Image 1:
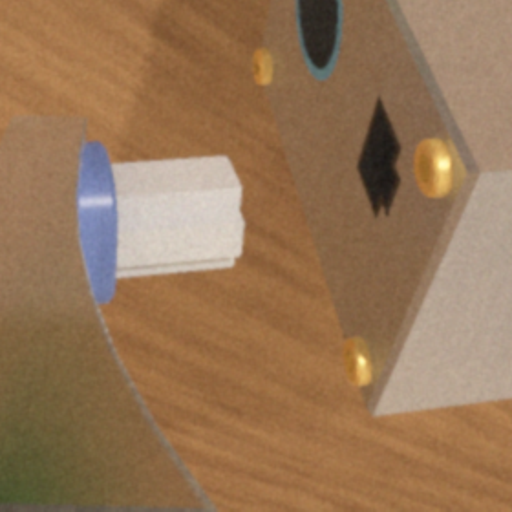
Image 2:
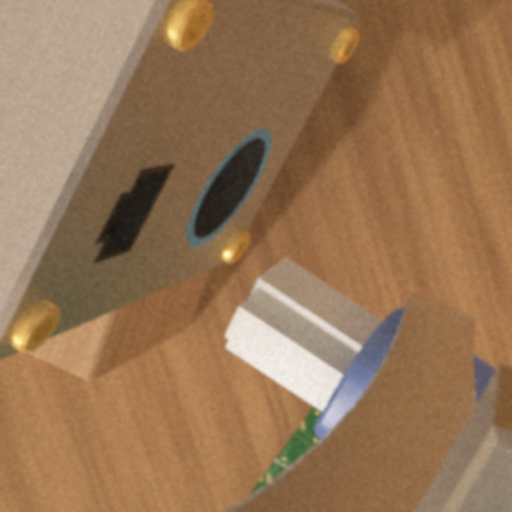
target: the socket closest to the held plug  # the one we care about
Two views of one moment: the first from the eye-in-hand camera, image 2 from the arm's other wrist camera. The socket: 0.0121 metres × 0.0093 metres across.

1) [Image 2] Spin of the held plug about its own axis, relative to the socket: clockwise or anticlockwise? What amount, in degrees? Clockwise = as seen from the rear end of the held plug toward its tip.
Anticlockwise, 16°
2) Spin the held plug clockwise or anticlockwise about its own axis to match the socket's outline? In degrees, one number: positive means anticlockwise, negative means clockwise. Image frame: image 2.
-16
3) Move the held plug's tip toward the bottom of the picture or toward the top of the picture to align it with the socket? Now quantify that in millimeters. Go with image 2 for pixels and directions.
Up, 1.8 mm
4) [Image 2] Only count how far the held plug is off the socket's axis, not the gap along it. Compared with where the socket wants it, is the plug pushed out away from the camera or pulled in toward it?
Pulled in
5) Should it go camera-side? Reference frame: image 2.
No.
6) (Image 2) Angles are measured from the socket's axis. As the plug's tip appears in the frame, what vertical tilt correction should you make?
Tip tilted down
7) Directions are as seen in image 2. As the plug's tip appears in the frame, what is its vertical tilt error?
Tip tilted up
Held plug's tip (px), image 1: [231, 211]
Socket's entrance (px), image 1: [377, 157]
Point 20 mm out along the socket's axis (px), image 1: [226, 169]
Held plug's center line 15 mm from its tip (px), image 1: [107, 221]
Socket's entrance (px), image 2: [135, 212]
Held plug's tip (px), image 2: [254, 301]
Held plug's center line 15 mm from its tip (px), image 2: [356, 368]
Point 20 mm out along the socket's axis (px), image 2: [267, 292]
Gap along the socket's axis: 20.5 mm
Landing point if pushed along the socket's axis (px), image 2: [112, 214]
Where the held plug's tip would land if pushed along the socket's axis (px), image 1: [391, 197]
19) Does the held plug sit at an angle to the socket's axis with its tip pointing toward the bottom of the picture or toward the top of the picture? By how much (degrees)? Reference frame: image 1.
0°
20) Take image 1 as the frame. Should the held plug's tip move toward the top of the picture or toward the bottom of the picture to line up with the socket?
Up
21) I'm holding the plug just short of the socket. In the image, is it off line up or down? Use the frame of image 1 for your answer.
down
